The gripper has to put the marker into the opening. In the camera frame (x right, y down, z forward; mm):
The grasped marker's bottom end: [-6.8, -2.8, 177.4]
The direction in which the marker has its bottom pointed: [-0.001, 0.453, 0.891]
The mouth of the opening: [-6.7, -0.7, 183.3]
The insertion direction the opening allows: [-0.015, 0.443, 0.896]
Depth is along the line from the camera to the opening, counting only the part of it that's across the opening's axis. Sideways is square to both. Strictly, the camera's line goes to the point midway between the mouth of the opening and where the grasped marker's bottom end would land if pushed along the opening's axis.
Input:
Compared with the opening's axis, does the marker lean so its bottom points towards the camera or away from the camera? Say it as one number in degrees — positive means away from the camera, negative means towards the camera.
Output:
-0.7
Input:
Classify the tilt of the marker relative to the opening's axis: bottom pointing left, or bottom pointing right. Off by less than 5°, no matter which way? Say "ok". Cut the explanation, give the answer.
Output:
ok
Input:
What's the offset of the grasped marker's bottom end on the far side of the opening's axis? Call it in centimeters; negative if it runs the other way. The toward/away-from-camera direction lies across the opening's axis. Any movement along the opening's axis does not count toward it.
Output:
-0.07
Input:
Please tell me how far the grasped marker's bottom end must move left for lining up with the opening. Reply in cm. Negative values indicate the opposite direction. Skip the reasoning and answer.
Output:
-0.02
